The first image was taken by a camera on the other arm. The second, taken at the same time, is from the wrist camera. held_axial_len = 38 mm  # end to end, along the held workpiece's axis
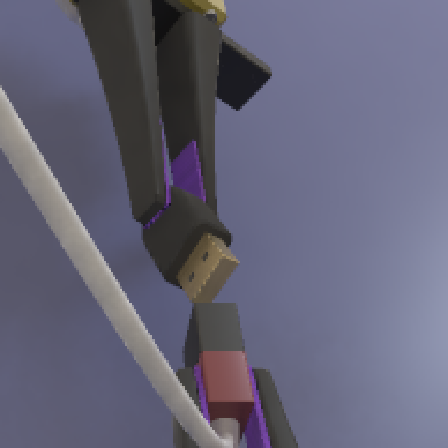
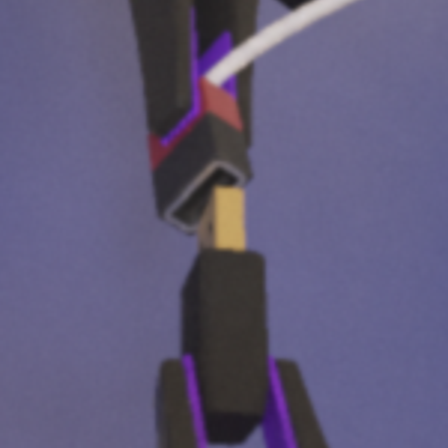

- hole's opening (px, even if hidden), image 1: [208, 327]
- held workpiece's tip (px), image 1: [215, 282]
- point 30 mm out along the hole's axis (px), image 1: [193, 230]
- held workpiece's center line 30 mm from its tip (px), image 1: [176, 226]
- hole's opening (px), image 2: [204, 197]
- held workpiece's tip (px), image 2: [219, 208]
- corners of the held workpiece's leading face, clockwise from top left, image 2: [214, 185], [243, 188], [223, 229], [197, 227]
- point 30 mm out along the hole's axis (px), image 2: [226, 318]
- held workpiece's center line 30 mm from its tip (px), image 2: [223, 378]
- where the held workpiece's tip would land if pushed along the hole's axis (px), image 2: [212, 175]
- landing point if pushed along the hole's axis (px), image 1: [220, 314]
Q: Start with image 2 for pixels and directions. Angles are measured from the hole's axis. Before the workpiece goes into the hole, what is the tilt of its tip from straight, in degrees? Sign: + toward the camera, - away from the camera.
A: +18°
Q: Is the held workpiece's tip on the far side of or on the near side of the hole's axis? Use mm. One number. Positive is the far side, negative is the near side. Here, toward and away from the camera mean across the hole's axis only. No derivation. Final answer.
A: -4
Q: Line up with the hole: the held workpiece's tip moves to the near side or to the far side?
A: far side
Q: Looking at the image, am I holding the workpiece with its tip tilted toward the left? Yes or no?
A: No
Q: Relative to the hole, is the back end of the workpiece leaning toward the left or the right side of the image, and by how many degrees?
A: Toward the left side, 8 degrees
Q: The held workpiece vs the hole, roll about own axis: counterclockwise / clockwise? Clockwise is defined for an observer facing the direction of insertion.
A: counterclockwise
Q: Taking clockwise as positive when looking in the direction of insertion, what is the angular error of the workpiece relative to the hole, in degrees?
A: -29°
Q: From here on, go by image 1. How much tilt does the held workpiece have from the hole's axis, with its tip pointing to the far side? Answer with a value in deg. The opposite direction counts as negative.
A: -15
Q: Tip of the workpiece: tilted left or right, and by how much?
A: Right by 13°
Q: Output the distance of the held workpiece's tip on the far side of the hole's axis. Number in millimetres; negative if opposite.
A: -3
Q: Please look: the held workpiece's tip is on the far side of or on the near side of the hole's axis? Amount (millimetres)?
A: near side, 3 mm
